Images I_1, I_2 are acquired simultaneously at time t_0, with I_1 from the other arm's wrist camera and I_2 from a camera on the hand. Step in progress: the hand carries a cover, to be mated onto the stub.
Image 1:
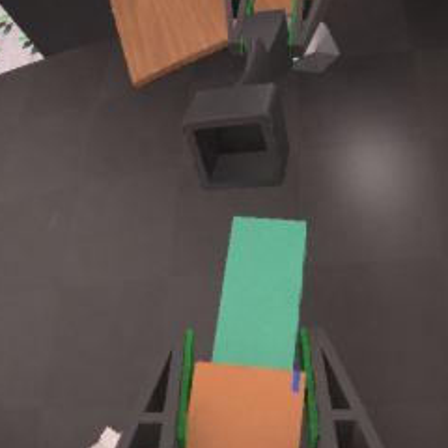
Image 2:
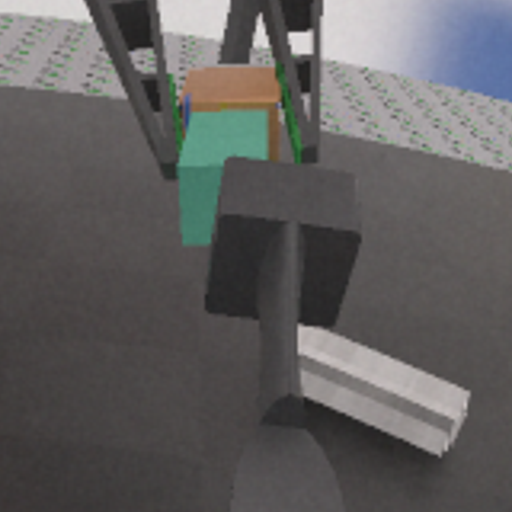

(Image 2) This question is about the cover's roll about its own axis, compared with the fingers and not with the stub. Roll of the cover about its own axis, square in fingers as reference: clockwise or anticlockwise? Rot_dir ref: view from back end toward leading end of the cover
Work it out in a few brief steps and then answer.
Across its leading end, its midline runs from (216, 204) to (345, 222)
Square in the fingers, that would run from (216, 213) to (346, 214)
So it's rolled about 10° clockwise
Final answer: clockwise

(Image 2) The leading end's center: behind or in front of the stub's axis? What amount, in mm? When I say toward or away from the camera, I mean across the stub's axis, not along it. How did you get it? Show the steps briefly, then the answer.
Image 2: leading end at (281, 213), stub at (223, 205)
Image 1: leading end at (233, 154), stub at (270, 237)
Let g be the gap along the axis, d the offset away from image 2's camera, and s the offset to the right in image 2
s ≈ 9.8 mm
In image 2 it looks 0.3 mm out along the axis: 0.39 g + 0.92 d - 0.07 s = 0.3
In image 1 it looks 18.3 mm out along the axis: 0.87 g - 0.49 d - 0.08 s = 18.3
Solving: g = 18.2 mm, d = -6.6 mm
Final answer: in front, 6.6 mm

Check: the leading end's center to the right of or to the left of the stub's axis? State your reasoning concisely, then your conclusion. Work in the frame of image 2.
Leading end at (281, 213), stub at (223, 205)
Gap along the axis ≈ 18.2 mm
Pushed straight on, it lands at (280, 173)
Its miss has a component of 55.7 px to the right
Scale that way ≈ 5.66 px/mm
Offset = 55.7 / 5.66 = 9.8 mm
Final answer: right

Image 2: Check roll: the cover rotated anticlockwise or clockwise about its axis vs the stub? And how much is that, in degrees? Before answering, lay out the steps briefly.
Across its leading end, its midline runs from (216, 204) to (345, 222)
Matched to the stub, that would run from (216, 213) to (346, 214)
So it's rolled about 10° clockwise
Final answer: clockwise, 10°

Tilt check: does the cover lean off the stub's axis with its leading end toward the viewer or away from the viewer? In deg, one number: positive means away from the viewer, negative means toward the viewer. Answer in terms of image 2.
-16
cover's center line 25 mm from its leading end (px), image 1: (249, 101)
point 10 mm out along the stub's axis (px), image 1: (275, 200)
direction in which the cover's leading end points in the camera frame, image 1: [-0.15, 0.80, -0.58]
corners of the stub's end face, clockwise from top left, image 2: (177, 166), (266, 164), (266, 243), (182, 244)
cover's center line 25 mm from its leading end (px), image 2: (279, 324)
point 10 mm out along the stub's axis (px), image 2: (220, 227)
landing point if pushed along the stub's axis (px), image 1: (222, 220)
